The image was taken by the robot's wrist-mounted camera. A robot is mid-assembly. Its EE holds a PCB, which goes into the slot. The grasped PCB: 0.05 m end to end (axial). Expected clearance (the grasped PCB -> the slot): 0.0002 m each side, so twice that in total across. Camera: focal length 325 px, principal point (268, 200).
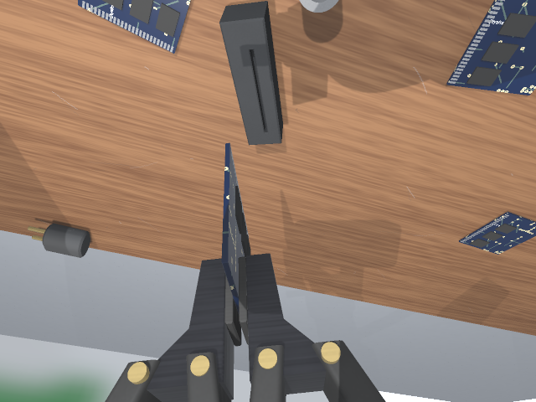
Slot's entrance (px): (259, 96)
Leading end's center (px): (238, 195)
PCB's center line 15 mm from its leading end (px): (238, 223)
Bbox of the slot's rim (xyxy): [249, 50, 267, 132]
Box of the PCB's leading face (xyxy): [225, 144, 248, 234]
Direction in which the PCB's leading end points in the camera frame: [-0.07, -0.71, 0.70]
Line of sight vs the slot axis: 34 deg
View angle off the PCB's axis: 44 deg
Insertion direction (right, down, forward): [0.08, -0.78, 0.63]
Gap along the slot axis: 78 mm
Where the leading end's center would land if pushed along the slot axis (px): (257, 88)
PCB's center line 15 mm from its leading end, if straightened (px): (233, 225)
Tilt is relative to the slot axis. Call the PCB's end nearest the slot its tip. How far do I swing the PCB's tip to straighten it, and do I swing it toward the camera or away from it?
7°, toward the camera
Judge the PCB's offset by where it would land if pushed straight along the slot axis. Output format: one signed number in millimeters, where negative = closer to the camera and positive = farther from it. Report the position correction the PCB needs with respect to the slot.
4
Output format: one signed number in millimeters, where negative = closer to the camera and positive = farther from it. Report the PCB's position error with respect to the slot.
-4
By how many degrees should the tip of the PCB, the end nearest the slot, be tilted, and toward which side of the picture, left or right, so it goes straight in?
8° to the right
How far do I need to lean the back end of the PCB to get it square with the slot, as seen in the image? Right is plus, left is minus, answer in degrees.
-8°
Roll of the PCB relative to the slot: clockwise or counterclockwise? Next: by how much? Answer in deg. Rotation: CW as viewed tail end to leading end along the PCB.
3 deg clockwise
